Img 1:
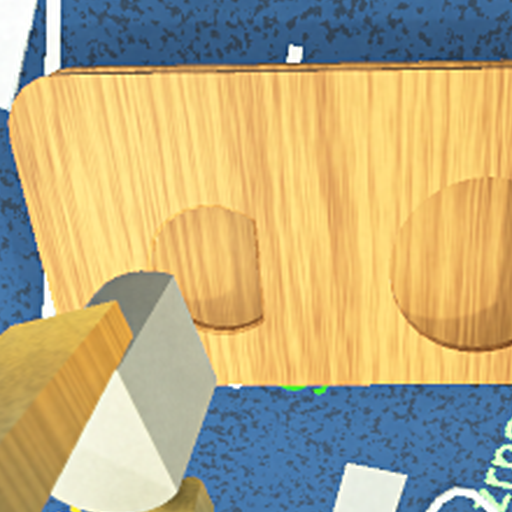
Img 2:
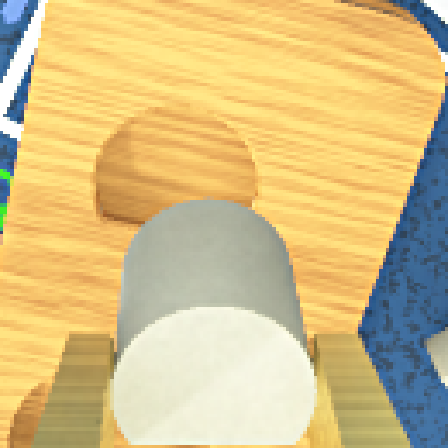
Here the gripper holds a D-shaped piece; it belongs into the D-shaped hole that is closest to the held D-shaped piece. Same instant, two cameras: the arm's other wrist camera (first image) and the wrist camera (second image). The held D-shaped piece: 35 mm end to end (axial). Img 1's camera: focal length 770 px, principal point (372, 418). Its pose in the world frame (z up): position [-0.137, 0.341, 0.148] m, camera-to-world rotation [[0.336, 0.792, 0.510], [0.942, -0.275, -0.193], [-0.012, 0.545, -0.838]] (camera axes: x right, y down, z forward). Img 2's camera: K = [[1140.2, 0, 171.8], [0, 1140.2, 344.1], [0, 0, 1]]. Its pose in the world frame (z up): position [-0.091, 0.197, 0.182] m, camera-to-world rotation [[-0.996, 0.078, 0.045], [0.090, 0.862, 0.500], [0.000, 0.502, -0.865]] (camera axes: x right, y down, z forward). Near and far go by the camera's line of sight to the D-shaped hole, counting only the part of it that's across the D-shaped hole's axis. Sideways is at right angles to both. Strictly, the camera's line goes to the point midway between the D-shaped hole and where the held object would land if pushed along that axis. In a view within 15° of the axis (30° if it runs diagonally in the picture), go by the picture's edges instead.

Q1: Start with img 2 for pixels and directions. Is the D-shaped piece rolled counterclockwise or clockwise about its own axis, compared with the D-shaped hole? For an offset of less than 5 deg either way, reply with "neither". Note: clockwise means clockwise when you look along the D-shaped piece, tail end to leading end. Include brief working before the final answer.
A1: Across its leading end, its midline runs from (121, 278) to (291, 278)
Matched to the D-shaped hole, that would run from (123, 260) to (288, 296)
So it's rolled about 14° counterclockwise
So: Counterclockwise
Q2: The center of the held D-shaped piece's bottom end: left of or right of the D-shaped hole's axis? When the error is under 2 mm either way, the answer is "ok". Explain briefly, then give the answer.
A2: Leading end at (206, 278), D-shaped hole at (176, 187)
Gap along the axis ≈ 42.2 mm
Pushed straight in, it lands at (201, 179)
Its miss has a component of 24.8 px right
Scale that way ≈ 5.2 px/mm
Offset = 24.8 / 5.2 = 4.8 mm
So: Right
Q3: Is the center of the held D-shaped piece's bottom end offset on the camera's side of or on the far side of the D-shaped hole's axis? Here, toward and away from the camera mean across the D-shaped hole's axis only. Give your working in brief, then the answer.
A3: Img 2: leading end at (206, 278), D-shaped hole at (176, 187)
Img 1: leading end at (157, 338), D-shaped hole at (216, 273)
Let g be the gap along the axis, d the offset away from img 2's camera, and s the offset to the right in img 2
s ≈ 4.8 mm
In img 2 it looks 14.4 mm out along the axis: 0.38 g + 0.92 d - 0.03 s = 14.4
In img 1 it looks 16.0 mm out along the axis: 0.43 g - 0.65 d - 0.63 s = 16.0
Solving: g = 41.9 mm, d = -1.5 mm
So: Camera's side
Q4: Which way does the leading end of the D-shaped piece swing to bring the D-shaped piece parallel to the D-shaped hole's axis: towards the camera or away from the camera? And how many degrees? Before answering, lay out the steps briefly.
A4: Leading end at (206, 278)
30 mm back along its center line: (212, 377)
If it were straight, that would be at (212, 377)
The difference has a component of 0.0 px towards the camera
At about 6.21 px/mm, that's 0.0 / 6.21 = 0.0 mm
Its tail end leans asin(0.0 / 30) = 0° that way
So: 0 deg
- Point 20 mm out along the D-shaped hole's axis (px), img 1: (199, 308)
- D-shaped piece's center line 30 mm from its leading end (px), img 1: (110, 427)
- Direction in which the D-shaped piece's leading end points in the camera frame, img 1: [0.01, -0.54, 0.84]
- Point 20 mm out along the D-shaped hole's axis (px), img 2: (176, 230)
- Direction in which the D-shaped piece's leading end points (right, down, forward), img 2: [0.00, -0.50, 0.87]
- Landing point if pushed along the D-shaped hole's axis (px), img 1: (202, 256)
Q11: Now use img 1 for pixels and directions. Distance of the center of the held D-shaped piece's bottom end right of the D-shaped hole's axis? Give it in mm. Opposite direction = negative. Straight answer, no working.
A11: -4.6
